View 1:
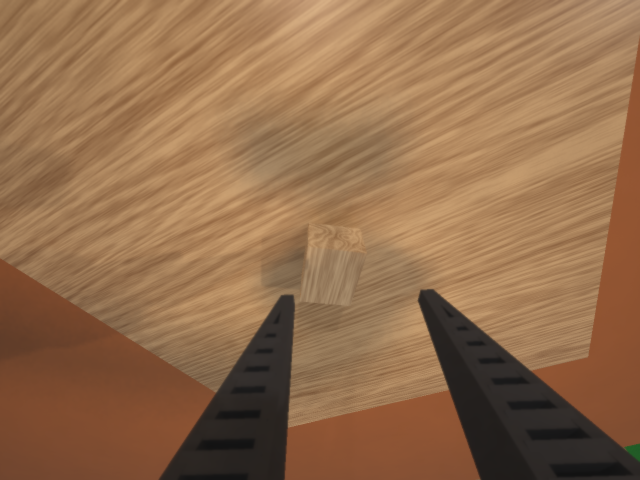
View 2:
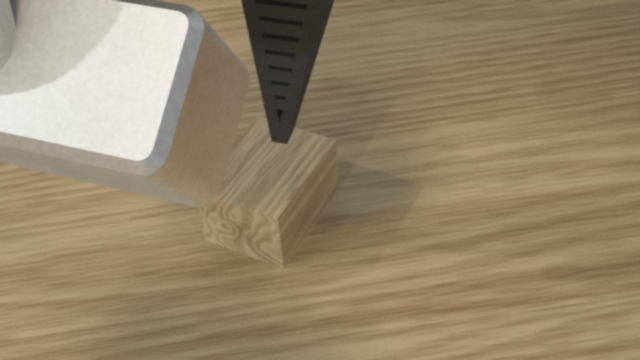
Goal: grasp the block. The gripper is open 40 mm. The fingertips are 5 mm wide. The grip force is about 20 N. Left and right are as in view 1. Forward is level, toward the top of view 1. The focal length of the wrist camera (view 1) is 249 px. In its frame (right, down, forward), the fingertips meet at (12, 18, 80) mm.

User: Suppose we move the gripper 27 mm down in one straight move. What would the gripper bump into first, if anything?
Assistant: Nothing
